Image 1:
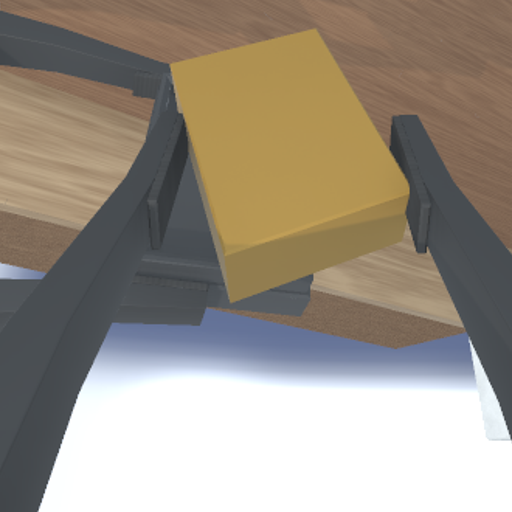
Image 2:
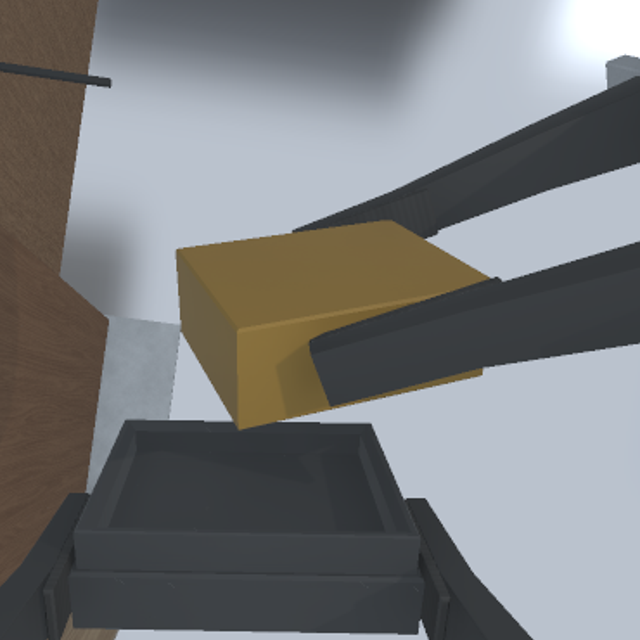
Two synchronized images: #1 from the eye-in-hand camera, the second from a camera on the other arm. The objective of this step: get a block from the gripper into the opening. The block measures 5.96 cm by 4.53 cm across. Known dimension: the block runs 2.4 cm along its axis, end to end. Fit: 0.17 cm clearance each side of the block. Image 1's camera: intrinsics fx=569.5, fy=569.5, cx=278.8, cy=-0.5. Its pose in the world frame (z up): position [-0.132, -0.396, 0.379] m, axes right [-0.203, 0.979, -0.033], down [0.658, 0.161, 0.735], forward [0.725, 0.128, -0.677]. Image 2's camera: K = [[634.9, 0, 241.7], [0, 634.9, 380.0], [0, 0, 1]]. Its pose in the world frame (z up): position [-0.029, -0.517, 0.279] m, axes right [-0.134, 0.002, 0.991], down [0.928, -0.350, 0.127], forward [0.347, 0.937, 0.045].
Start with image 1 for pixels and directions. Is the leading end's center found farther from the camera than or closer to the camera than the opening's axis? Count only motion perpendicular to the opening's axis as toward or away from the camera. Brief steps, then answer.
Image 1: leading end at (279, 172), opening at (229, 162)
Image 2: leading end at (322, 354), opening at (247, 467)
Let g be the gap along the axis, d the offset away from image 1's camera, and s the offset to the right in image 1
s ≈ 15.5 mm
In image 1 it looks 0.8 mm out along the axis: 0.56 g + 0.83 d - 0.06 s = 0.8
In image 2 it looks 28.1 mm out along the axis: 0.88 g + 0.1 d + 0.46 s = 28.1
Solving: g = 25.6 mm, d = -15.2 mm
Final answer: closer
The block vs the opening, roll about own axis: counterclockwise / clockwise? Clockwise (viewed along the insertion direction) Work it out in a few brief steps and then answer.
Across its leading end, its midline runs from (203, 196) to (350, 151)
Matched to the opening, that would run from (201, 172) to (357, 173)
So it's rolled about 20° counterclockwise
Final answer: counterclockwise
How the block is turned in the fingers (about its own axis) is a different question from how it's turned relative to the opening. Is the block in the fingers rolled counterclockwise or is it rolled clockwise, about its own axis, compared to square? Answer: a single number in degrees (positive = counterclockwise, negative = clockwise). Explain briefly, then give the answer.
Across its leading end, its midline runs from (203, 196) to (350, 151)
Square in the fingers, that would run from (201, 171) to (357, 173)
So it's rolled about 20° counterclockwise
Final answer: +20
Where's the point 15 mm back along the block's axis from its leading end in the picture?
(279, 140)
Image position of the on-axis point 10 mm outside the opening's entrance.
(234, 145)
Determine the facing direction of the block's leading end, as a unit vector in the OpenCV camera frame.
[0.00, 0.78, 0.63]
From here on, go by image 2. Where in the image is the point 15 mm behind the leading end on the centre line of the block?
(325, 298)
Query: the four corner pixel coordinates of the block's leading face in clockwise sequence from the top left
(184, 334), (380, 299), (477, 376), (240, 430)
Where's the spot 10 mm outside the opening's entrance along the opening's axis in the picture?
(248, 430)
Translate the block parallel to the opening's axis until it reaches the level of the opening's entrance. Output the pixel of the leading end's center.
(316, 446)
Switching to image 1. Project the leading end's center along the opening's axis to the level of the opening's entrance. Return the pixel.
(262, 217)
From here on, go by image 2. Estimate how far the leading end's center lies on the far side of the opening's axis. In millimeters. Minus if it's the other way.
+13.2
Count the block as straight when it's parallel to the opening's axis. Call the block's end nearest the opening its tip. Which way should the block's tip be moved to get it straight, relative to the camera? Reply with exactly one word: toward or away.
toward
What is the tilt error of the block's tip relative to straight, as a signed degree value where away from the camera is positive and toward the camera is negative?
+12°
